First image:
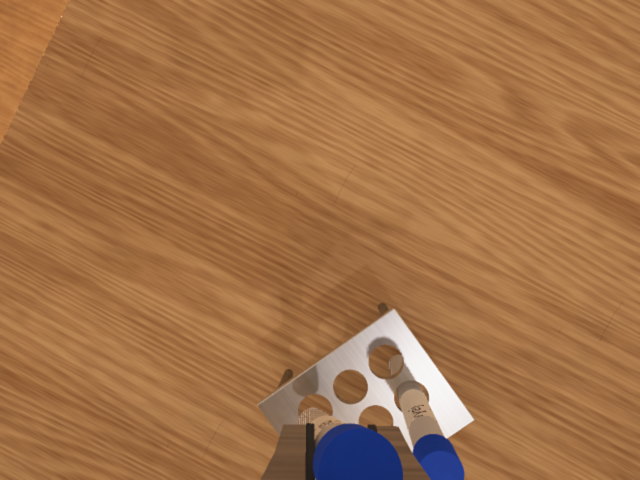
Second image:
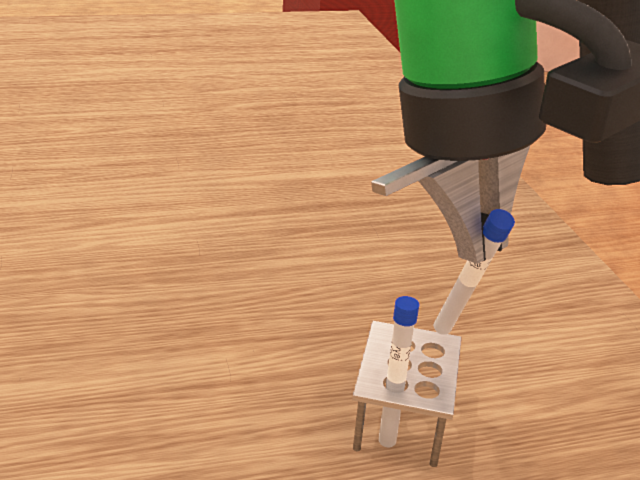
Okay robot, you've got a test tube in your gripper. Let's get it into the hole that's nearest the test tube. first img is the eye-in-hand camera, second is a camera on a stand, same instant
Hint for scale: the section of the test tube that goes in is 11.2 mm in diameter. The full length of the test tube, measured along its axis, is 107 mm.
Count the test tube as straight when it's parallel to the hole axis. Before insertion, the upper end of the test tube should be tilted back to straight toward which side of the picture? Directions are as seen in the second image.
Left
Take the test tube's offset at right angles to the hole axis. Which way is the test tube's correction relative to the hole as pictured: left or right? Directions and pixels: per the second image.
Left
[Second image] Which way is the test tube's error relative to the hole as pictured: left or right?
Right
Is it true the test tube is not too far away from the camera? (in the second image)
Yes
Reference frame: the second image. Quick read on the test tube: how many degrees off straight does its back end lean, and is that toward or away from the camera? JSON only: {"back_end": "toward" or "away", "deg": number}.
{"back_end": "toward", "deg": 18.4}
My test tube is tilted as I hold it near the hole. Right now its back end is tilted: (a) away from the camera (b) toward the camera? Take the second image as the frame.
b
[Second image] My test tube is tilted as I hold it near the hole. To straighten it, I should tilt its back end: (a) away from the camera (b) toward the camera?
a
